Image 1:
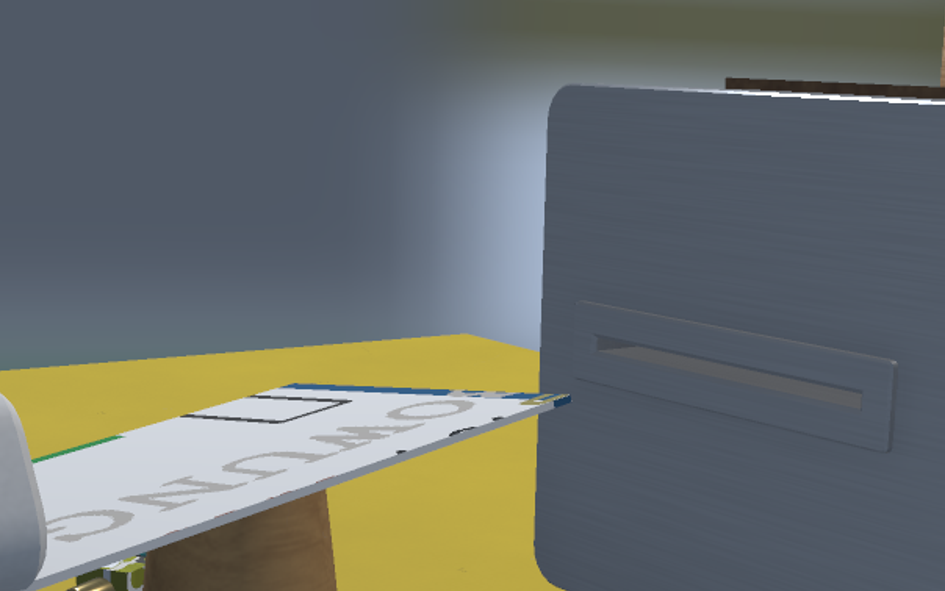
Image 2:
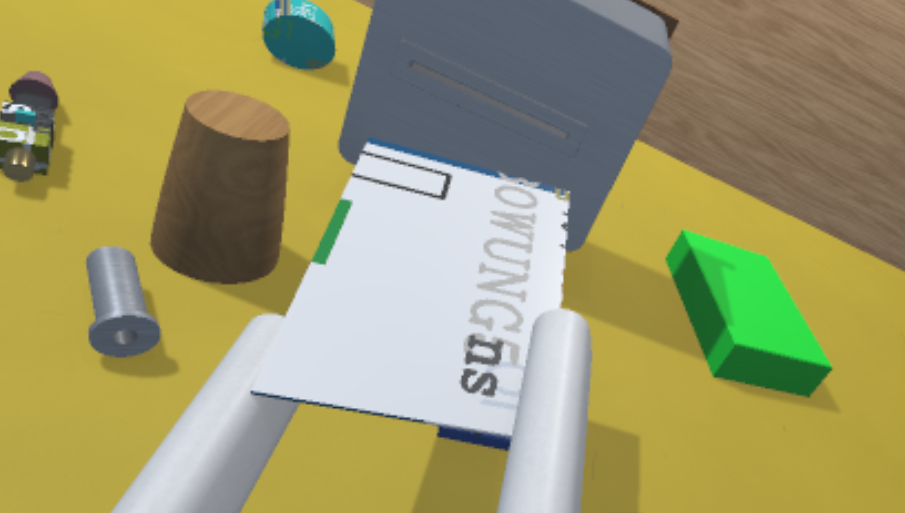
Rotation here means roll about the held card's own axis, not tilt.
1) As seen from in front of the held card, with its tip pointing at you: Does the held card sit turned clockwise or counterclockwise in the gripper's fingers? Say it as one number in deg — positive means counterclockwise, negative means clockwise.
20
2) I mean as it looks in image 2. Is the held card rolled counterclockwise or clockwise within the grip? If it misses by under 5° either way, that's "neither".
clockwise
